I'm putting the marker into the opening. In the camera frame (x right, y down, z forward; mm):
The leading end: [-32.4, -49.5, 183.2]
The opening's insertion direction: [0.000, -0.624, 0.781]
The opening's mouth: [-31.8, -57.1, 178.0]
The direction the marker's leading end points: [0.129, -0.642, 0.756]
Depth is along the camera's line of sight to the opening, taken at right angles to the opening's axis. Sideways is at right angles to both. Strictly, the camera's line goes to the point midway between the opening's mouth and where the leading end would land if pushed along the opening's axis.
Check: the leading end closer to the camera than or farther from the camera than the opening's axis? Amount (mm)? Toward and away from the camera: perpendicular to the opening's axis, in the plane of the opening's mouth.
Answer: Farther, 8.6 mm

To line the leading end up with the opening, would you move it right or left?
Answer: Left

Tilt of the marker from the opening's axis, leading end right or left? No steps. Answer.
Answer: Right

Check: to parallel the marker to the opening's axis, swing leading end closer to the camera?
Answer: No
